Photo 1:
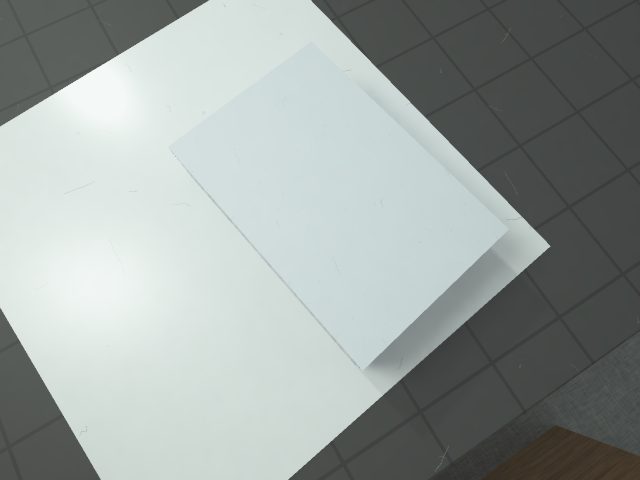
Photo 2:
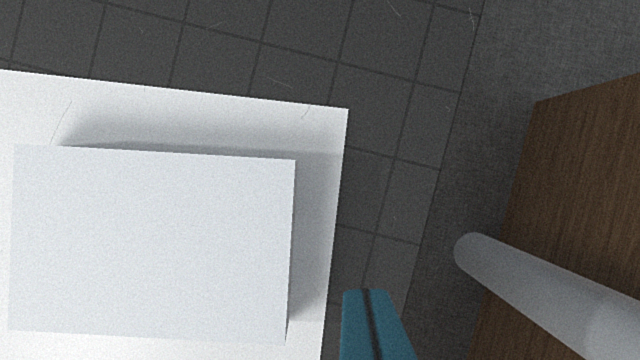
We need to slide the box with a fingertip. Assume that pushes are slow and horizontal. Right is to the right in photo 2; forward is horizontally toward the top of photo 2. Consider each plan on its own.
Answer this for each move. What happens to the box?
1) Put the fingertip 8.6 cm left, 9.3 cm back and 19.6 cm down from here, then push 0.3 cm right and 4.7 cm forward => It slides, and turns counterclockwise by about 10° (seen from above).
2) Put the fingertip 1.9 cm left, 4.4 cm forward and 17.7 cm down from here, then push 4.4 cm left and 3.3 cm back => It slides, and turns clockwise by about 15° (seen from above).
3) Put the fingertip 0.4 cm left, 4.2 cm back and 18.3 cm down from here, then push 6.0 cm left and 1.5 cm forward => It slides along with almost no turn.
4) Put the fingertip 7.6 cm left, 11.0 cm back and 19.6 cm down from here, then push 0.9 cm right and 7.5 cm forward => It slides, and turns counterclockwise by about 20° (seen from above).
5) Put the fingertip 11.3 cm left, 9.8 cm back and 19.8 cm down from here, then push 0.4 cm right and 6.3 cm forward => It slides along with almost no turn.
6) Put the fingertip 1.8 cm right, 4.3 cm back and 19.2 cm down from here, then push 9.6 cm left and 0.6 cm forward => It slides, and turns clockwise by about 10° (seen from above).
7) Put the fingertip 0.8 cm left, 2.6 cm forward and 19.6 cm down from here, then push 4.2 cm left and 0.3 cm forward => It slides, and turns counterclockwise by about 10° (seen from above).
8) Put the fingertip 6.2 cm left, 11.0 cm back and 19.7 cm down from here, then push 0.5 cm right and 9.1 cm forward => It slides, and turns counterclockwise by about 25° (seen from above).
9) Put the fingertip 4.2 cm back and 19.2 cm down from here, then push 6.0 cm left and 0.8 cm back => It slides, and turns clockwise by about 15° (seen from above).
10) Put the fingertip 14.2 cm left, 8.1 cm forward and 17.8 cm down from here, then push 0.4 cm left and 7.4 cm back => It slides, and turns counterclockwise by about 20° (seen from above).
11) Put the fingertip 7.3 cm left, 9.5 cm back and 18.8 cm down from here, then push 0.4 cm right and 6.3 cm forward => It slides, and turns counterclockwise by about 20° (seen from above).
